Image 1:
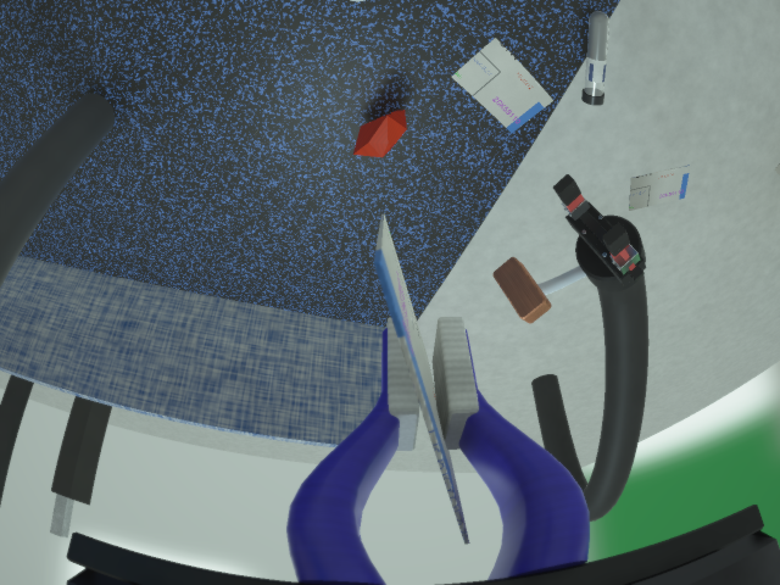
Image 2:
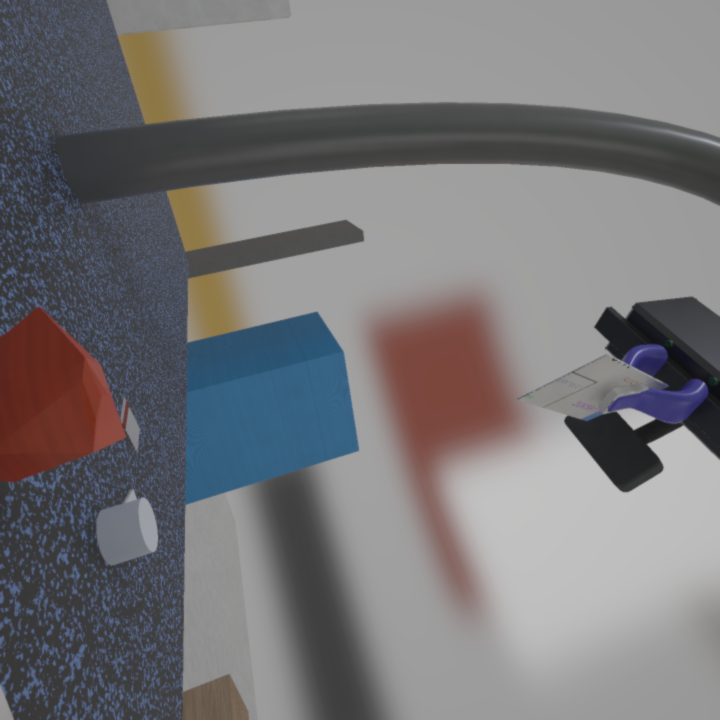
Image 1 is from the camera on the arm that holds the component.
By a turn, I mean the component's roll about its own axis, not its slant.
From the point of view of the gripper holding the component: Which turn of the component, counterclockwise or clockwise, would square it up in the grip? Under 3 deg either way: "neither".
clockwise

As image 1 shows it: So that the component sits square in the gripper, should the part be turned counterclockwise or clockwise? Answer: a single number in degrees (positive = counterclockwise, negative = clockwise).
-17

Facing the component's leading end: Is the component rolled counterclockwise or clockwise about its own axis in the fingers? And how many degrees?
17 deg clockwise

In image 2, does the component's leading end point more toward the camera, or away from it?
toward
